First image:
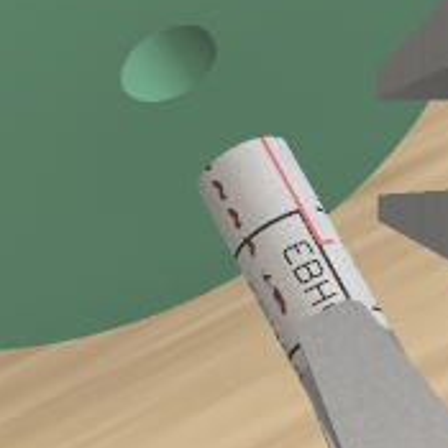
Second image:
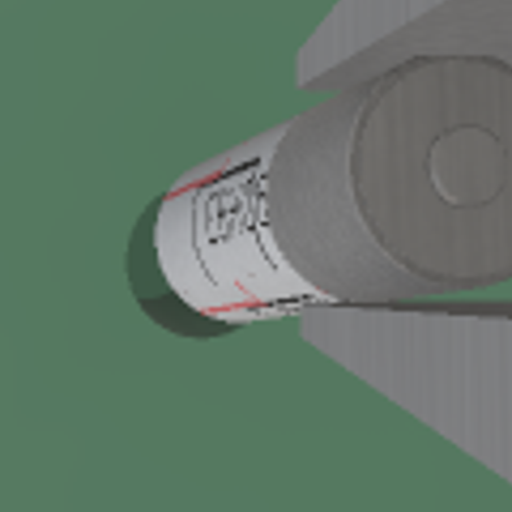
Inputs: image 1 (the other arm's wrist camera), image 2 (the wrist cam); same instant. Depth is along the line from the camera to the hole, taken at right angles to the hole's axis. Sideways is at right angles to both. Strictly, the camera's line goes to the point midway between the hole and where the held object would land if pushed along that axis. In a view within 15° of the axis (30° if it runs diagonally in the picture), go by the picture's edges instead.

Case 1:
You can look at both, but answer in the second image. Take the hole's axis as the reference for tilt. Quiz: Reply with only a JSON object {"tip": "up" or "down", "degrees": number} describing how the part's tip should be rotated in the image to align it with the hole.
{"tip": "up", "degrees": 10}
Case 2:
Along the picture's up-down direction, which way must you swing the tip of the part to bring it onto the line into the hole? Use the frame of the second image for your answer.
Upward
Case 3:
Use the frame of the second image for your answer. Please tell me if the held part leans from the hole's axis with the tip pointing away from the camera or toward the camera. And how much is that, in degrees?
Away, 4°
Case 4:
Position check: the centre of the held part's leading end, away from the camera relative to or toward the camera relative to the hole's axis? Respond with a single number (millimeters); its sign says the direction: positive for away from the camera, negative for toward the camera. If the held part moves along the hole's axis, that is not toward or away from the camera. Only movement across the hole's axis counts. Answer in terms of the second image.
-3.5
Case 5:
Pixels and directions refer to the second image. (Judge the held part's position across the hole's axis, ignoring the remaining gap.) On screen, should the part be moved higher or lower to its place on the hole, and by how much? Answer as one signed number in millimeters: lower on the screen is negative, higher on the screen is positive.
-2.9 mm
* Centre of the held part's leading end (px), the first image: (241, 164)
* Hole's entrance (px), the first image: (169, 64)
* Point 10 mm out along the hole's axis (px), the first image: (196, 110)
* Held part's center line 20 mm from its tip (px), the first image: (304, 279)
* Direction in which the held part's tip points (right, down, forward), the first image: [-0.46, -0.81, 0.36]
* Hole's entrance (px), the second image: (204, 259)
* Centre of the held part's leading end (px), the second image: (236, 238)
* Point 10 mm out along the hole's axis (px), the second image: (232, 271)
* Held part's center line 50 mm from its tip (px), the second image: (462, 168)
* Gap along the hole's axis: 19.2 mm
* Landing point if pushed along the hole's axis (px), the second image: (182, 218)
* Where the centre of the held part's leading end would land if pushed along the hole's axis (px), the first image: (187, 74)
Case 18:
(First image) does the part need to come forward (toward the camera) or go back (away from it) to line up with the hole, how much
forward, 4.3 mm
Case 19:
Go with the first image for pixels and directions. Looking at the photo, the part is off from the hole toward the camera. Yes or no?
No
